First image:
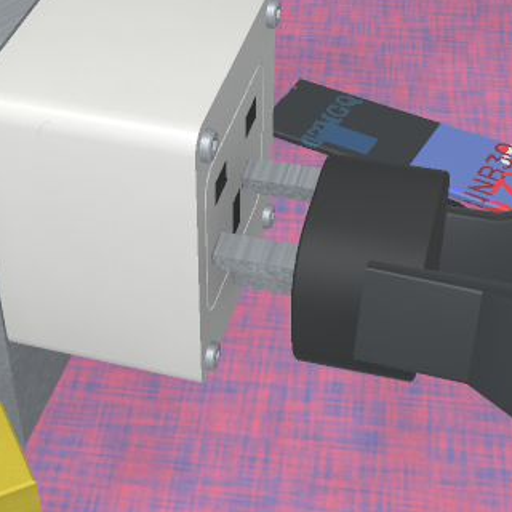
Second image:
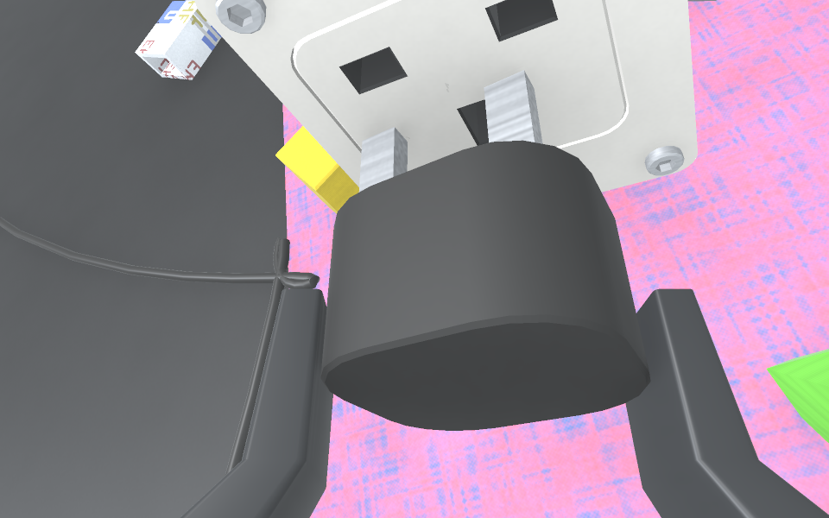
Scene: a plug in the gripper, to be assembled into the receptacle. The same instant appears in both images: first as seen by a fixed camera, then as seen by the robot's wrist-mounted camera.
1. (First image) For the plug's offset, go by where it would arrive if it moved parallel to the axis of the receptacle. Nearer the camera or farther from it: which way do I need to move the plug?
Nearer the camera.

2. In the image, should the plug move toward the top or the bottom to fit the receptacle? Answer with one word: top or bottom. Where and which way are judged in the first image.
top

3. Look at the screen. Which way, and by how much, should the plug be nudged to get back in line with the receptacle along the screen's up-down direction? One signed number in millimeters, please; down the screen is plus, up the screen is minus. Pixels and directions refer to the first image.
-12 mm
